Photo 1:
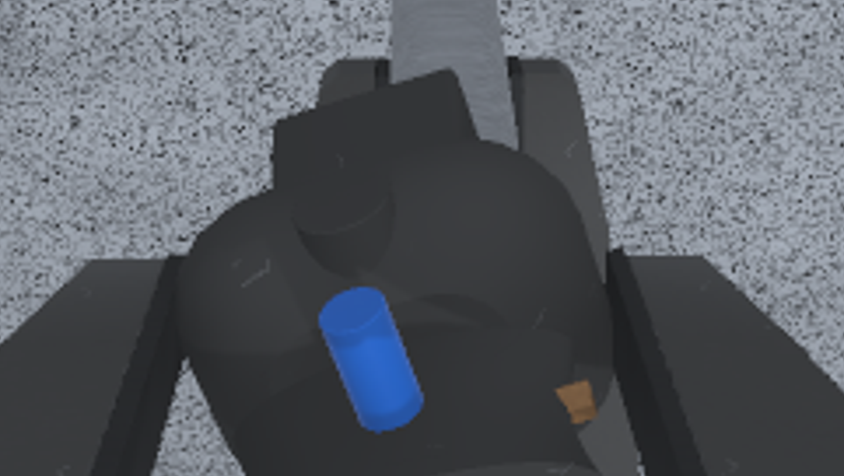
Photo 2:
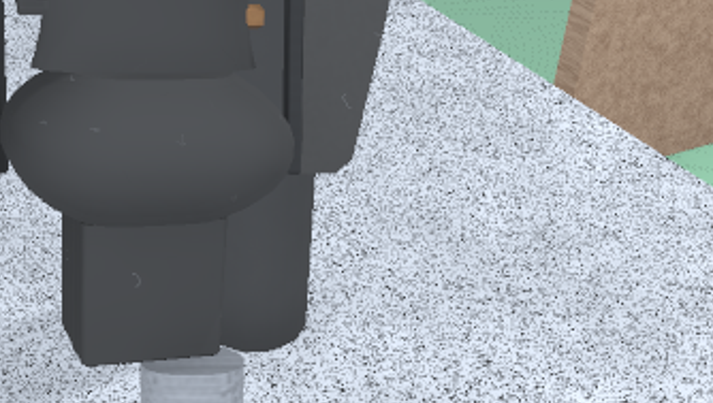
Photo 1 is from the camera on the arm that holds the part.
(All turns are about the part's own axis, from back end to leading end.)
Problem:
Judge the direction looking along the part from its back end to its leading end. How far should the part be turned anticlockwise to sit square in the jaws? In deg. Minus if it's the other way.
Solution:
-17

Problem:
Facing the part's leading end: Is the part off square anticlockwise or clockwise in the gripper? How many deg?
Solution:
17° clockwise

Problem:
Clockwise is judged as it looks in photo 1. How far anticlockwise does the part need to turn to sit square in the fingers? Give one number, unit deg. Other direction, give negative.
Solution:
-17

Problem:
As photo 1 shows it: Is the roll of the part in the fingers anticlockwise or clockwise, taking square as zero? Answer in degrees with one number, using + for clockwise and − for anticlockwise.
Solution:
-17

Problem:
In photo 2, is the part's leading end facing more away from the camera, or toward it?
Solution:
away
